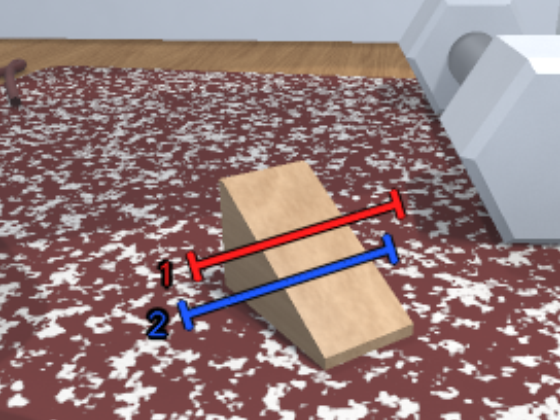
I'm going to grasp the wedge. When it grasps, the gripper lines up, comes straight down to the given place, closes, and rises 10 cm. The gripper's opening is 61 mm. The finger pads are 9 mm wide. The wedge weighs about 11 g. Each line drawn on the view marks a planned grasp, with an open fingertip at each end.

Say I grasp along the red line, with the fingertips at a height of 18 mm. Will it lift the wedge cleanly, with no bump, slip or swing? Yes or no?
Yes
